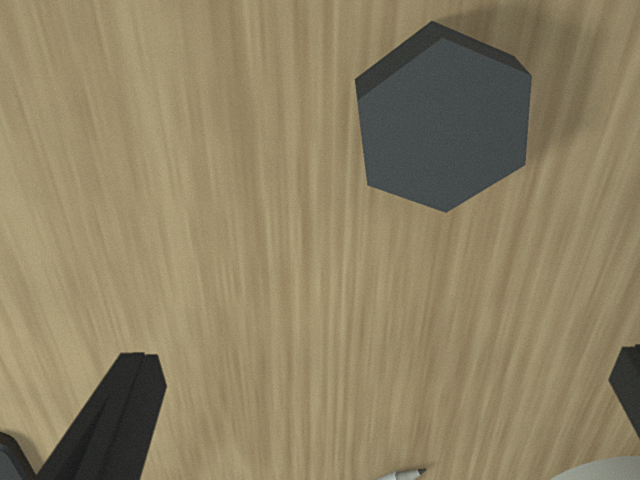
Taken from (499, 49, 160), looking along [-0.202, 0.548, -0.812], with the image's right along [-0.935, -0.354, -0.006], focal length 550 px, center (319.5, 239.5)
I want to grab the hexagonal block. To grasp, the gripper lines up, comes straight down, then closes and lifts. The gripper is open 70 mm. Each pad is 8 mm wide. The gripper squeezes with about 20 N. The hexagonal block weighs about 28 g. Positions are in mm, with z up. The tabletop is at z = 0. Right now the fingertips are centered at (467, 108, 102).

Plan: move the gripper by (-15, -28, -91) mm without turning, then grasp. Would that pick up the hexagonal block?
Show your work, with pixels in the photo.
Open fingertips: (320, 54) and (583, 47)
Their height above the table: 11 mm
Way in: clear.
The fingers overlap it by 6 mm from their tips.
They only catch its edge, so the first finger pushes it aside.
Answer: No.

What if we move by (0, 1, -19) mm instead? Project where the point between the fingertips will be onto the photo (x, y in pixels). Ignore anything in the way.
(374, 290)

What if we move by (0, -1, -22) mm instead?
(378, 269)

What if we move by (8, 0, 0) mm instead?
(339, 352)

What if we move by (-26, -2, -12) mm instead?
(517, 343)

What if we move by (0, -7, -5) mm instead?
(400, 312)

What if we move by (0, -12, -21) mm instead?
(402, 230)
